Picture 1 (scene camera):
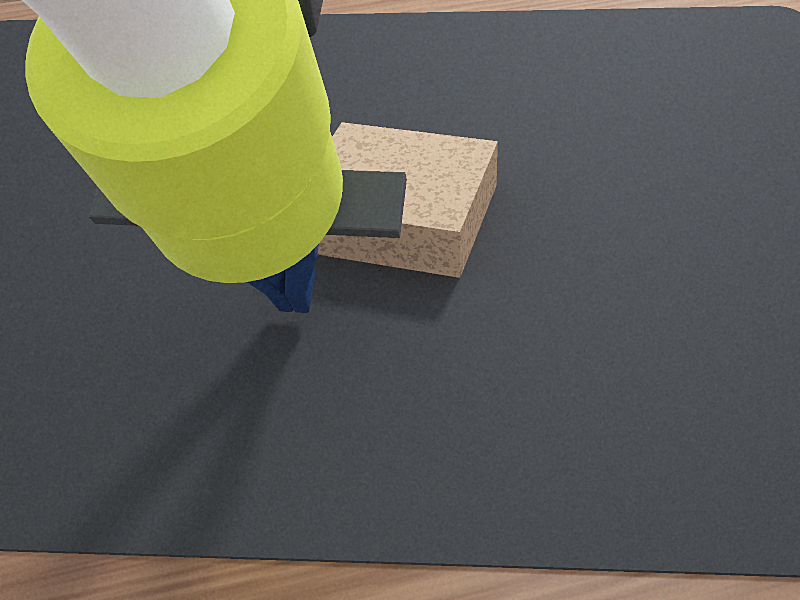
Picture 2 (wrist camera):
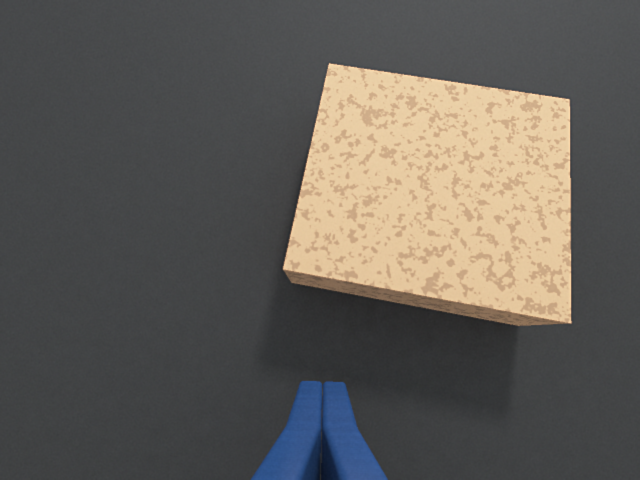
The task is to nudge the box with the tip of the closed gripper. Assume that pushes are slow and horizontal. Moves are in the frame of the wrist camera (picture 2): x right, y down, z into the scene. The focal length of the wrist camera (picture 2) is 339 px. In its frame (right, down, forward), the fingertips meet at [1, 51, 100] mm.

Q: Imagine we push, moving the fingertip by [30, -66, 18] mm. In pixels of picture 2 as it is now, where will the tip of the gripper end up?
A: [408, 196]

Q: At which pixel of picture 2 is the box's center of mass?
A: [424, 195]

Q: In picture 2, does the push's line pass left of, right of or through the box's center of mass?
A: Left of it

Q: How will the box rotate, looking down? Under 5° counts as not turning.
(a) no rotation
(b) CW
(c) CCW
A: b
